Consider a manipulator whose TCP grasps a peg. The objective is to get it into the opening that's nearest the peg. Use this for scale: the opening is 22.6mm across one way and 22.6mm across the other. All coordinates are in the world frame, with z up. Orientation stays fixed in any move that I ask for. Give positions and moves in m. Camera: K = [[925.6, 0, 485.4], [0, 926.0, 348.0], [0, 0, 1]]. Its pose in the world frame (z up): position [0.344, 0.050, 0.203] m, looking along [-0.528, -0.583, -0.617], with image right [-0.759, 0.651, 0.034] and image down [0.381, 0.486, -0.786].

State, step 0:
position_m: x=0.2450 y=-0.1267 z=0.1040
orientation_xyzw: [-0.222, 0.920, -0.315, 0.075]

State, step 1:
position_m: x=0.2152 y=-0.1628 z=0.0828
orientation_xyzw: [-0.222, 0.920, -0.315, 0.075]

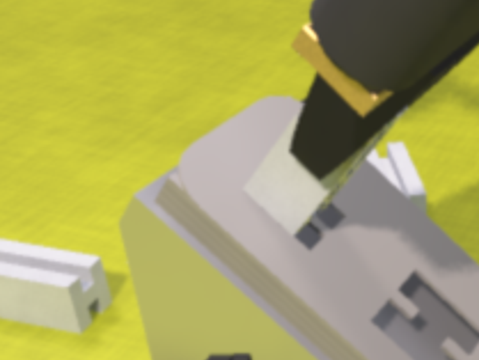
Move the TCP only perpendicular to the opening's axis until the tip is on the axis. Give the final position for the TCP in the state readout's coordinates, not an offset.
x=0.2113 y=-0.1602 z=0.0798

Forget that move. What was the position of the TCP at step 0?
x=0.2450 y=-0.1267 z=0.1040
